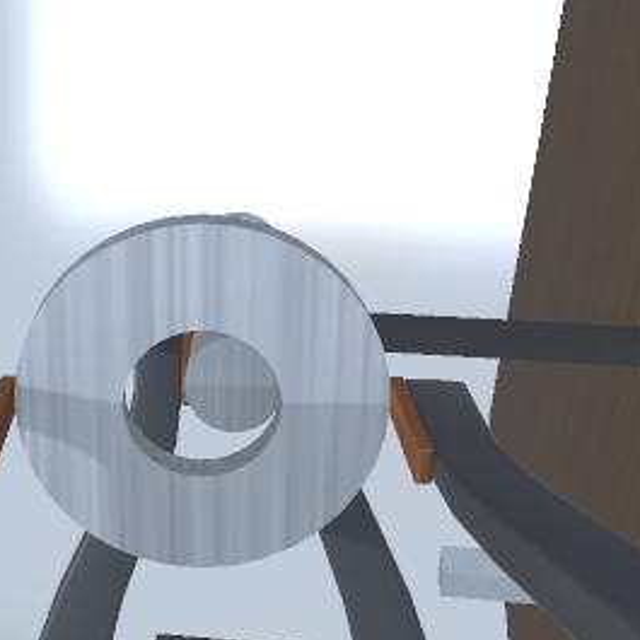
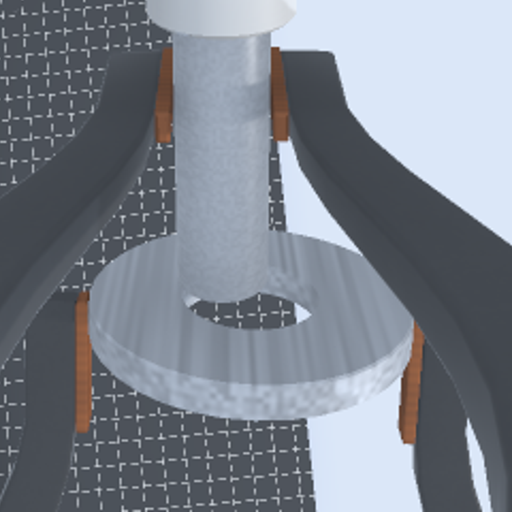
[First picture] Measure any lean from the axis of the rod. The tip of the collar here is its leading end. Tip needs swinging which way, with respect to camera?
Away from the camera.

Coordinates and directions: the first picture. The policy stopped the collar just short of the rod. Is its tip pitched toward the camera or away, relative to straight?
Its tip is pitched toward the camera.

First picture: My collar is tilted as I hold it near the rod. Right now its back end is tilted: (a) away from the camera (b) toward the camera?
a

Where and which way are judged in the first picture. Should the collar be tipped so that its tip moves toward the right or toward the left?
Its tip should move toward the right.

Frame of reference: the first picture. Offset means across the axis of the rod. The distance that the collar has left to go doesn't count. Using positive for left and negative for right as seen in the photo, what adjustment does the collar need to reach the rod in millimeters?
-3.8 mm
